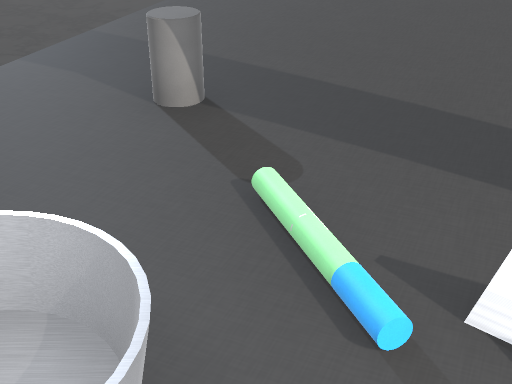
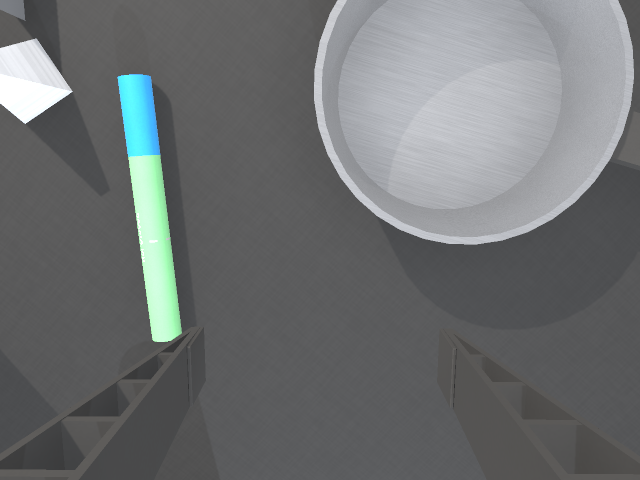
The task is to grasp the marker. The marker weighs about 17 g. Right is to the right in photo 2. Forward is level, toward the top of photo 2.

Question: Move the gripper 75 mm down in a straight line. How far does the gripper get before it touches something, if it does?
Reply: All the way
